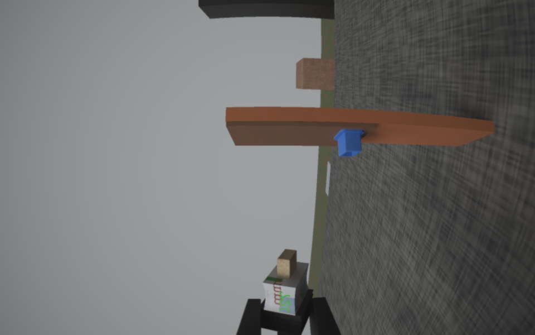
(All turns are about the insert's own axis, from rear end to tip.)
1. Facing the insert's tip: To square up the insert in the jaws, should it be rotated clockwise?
no
